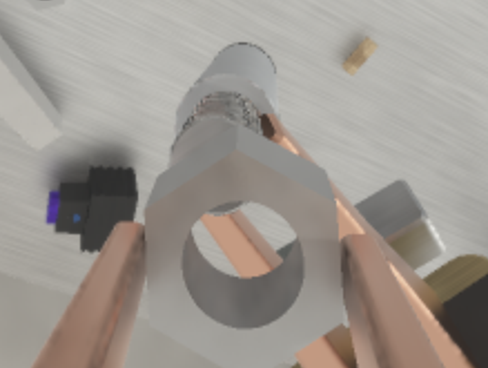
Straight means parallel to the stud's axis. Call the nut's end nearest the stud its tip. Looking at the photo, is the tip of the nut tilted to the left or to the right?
To the left.

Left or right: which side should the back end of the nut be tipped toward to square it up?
Left

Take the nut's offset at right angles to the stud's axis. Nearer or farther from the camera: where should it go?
nearer

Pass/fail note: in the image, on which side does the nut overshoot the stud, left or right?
Right

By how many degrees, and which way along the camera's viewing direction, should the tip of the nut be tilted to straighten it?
4° away from the camera

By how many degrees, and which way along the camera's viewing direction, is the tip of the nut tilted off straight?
4° toward the camera
